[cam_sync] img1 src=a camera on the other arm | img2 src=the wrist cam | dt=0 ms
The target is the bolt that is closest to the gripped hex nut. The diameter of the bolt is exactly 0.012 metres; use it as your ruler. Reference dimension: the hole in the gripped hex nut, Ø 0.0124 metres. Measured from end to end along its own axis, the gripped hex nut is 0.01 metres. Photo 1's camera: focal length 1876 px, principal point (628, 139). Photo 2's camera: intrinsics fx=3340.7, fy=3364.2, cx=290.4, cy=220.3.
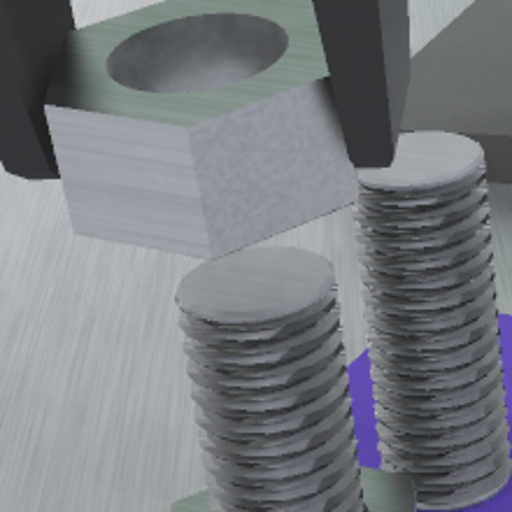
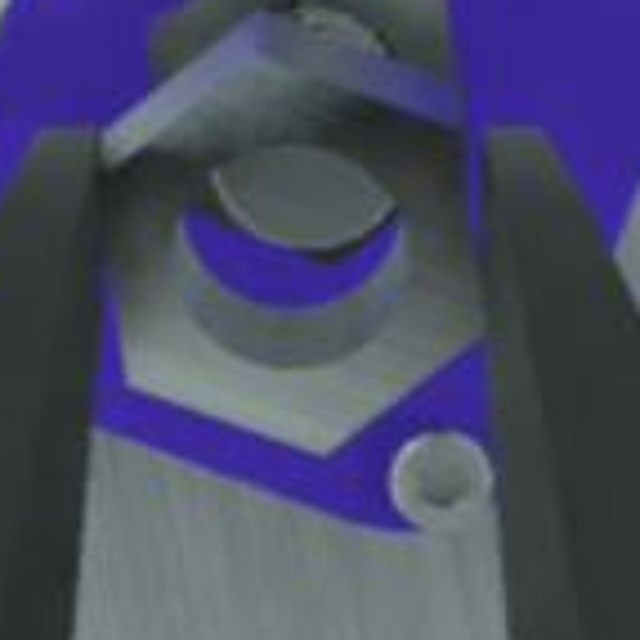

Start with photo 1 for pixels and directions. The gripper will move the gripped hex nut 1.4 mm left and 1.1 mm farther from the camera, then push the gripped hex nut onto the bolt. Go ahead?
No. That move goes the wrong way. Tilt the gripped hex nut's tail end 2 degrees right and 7 degrees farther from the camera, pivoting on its leading end. Shift the gripped hex nut 1.4 mm right and 1.1 mm farther from the camera. Then guide it straight on.
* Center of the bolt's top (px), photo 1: (255, 277)
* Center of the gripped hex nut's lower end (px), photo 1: (222, 180)
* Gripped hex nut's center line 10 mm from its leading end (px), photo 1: (198, 54)
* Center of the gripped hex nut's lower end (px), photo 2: (291, 201)
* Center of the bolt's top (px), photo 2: (309, 151)
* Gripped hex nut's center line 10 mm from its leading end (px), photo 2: (290, 257)
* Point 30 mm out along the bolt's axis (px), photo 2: (311, 248)
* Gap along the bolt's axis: 8.4 mm
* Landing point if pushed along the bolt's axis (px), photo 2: (291, 176)
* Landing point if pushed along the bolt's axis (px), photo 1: (237, 287)

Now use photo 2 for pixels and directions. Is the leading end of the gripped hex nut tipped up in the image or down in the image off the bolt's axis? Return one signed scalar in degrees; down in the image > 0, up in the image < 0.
-7

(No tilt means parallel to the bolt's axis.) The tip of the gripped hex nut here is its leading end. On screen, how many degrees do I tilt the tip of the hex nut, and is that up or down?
7°, down
